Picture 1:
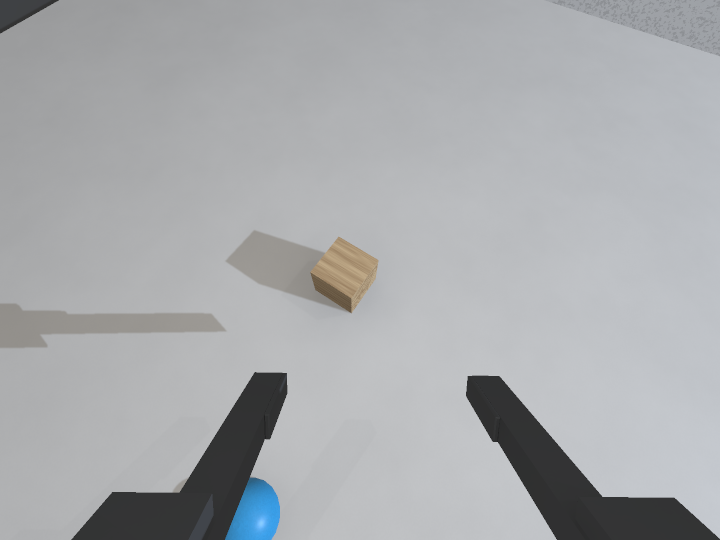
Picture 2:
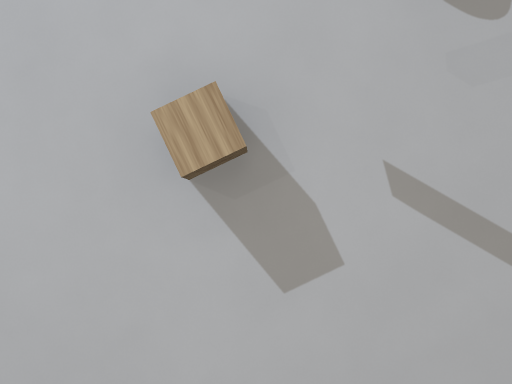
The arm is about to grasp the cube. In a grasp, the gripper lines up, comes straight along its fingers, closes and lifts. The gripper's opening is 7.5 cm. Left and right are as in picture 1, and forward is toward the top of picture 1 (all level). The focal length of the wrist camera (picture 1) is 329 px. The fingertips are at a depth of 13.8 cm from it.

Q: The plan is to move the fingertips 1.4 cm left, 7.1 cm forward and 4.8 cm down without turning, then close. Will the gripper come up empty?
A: No.

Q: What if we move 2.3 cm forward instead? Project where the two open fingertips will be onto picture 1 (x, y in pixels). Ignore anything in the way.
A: [292, 329] and [459, 332]

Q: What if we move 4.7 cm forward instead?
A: [296, 278] and [453, 281]

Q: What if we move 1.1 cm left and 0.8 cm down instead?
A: [265, 384] and [436, 387]

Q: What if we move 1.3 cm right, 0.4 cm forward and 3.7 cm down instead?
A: [326, 382] and [468, 384]

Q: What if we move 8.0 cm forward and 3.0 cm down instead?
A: [308, 247] and [433, 250]

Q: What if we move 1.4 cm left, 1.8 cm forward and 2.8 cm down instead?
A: [272, 351] and [417, 353]

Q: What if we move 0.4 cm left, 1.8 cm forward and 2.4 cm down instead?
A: [290, 349] and [438, 352]
